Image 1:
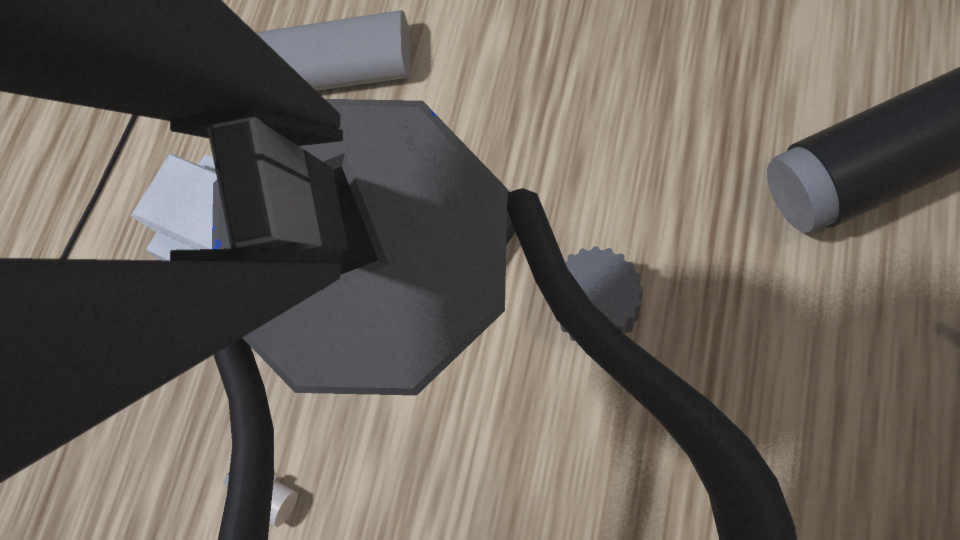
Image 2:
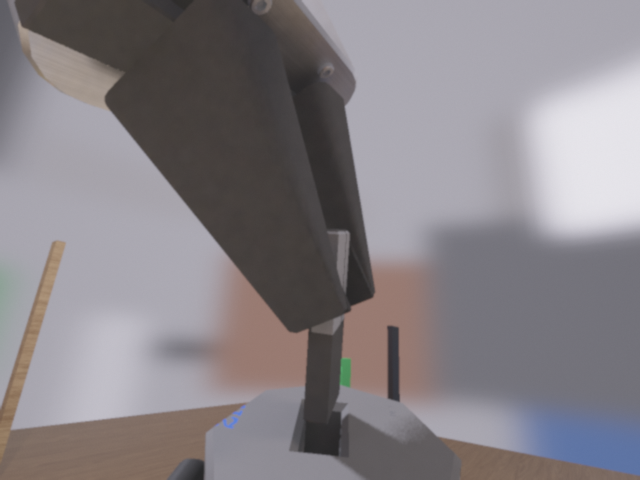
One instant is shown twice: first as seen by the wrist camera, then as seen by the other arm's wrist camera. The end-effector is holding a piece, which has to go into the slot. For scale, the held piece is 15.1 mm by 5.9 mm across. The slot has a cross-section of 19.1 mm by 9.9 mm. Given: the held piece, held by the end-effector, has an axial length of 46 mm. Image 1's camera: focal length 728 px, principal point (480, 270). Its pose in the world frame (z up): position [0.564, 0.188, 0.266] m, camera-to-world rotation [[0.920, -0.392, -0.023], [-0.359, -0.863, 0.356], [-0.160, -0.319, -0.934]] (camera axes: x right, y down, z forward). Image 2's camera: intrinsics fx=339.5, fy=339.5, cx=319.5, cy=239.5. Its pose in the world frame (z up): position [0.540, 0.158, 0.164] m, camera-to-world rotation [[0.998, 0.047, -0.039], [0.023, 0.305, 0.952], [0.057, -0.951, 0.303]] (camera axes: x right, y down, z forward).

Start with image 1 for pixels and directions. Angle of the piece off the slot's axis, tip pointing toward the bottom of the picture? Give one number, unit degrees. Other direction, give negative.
0
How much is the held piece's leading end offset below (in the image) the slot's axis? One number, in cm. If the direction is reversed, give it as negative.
-0.16
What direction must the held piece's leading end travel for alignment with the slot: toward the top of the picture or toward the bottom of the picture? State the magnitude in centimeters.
0.16 cm down
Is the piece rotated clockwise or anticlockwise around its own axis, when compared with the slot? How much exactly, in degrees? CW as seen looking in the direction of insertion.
10 degrees clockwise
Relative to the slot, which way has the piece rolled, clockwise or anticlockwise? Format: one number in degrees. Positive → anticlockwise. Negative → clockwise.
-10
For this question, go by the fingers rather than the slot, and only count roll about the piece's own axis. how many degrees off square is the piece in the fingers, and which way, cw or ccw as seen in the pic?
11° ccw
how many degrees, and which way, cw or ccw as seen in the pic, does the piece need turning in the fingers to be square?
11° cw
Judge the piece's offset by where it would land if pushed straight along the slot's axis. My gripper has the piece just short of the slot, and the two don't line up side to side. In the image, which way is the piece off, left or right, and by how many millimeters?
Left, 0.8 mm
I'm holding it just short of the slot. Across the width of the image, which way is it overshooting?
To the left.
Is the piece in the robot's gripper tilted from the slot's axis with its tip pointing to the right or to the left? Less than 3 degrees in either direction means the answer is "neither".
neither
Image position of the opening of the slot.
(333, 222)
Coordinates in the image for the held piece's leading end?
(325, 212)
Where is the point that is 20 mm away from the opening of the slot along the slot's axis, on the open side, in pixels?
(307, 213)
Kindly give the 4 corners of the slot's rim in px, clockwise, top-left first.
(290, 184), (339, 164), (377, 260), (327, 279)
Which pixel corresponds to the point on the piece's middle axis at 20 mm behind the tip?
(297, 202)
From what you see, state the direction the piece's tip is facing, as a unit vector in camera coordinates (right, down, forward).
[0.01, 0.00, 1.00]
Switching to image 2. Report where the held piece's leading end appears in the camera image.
(322, 408)
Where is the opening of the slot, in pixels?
(322, 424)
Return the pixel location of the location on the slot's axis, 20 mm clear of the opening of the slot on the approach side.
(327, 346)
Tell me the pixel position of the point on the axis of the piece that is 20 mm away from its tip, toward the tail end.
(327, 332)
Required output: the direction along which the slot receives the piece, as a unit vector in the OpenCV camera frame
[-0.06, 1.00, 0.05]
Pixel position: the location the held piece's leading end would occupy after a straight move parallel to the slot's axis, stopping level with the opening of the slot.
(321, 420)
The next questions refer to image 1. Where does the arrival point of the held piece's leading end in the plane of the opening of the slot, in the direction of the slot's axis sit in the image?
(329, 213)
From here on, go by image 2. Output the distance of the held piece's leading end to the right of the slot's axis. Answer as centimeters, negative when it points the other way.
-0.02
